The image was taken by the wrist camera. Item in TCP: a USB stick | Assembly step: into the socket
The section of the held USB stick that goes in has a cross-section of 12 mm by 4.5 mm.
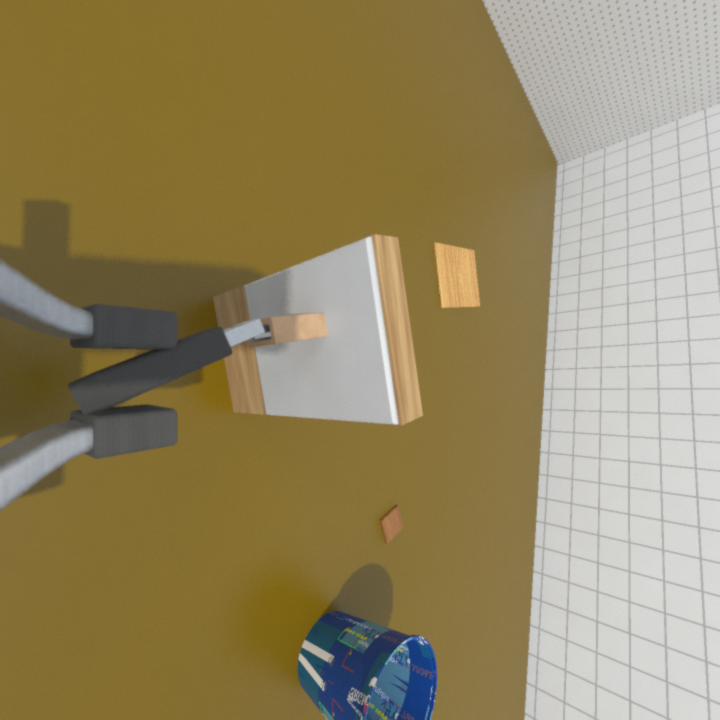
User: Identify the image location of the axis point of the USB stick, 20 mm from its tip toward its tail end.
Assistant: (193, 351)
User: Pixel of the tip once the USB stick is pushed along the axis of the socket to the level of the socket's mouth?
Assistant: (267, 325)
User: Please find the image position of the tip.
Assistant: (255, 326)
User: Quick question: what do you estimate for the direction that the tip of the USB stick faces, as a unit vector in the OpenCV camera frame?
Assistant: [0.73, -0.41, 0.55]
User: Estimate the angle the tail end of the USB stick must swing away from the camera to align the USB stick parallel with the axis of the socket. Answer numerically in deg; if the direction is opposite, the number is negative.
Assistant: -9
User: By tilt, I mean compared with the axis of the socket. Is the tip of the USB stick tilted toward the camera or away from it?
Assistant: toward
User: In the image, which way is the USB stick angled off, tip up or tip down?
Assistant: Tip up
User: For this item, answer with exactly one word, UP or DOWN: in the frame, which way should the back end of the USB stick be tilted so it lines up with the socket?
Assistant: UP
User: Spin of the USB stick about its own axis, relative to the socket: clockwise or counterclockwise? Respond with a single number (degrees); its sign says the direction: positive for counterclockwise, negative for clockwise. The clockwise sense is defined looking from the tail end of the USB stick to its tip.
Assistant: -1
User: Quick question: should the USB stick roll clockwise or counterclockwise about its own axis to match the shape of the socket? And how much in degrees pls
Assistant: 1° counterclockwise
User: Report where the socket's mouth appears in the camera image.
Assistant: (259, 333)
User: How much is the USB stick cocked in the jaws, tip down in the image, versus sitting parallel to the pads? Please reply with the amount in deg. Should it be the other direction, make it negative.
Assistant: -24
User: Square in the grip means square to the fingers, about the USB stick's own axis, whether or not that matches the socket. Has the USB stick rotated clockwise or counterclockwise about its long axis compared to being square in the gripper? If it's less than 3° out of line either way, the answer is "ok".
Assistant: ok
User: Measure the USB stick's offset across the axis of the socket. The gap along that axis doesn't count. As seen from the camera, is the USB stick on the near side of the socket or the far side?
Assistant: near
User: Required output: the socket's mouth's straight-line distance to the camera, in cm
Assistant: 13.1 cm
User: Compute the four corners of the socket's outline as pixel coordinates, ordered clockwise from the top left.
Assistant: (248, 327), (269, 323), (271, 339), (251, 342)
